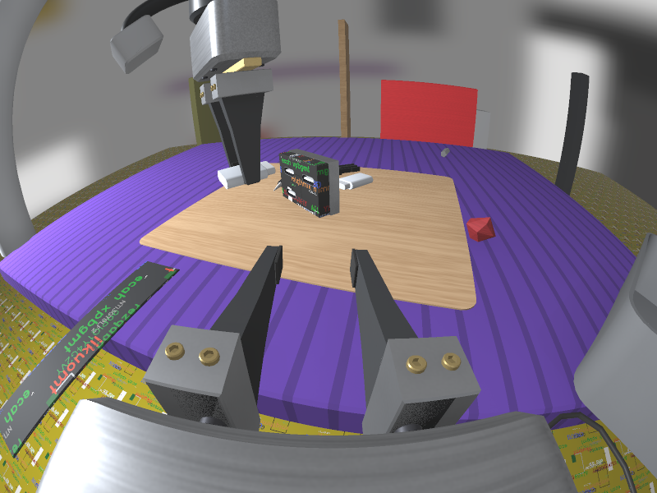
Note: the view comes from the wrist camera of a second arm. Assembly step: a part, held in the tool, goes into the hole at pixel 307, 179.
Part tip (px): (270, 167)
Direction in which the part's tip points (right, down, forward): [0.79, -0.34, 0.51]
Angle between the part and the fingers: 90°
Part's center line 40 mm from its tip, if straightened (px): (226, 177)
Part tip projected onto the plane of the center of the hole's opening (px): (299, 160)
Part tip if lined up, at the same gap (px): (278, 187)
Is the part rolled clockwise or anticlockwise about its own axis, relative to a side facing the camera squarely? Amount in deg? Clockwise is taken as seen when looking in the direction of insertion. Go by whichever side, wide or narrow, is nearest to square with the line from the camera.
Clockwise, 27°
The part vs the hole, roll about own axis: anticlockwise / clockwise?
Clockwise
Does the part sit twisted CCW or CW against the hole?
It sits twisted 11° CW.
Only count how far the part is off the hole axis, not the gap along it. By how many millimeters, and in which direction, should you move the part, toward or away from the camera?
7 mm toward the camera
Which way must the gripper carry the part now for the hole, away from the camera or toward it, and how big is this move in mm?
Toward the camera, 7 mm.
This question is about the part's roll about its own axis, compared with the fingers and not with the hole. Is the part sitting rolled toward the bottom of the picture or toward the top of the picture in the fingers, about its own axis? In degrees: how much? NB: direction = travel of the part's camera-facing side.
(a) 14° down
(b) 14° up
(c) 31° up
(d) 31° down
a
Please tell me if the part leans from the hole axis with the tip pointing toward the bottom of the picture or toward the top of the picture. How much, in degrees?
Up, 1°
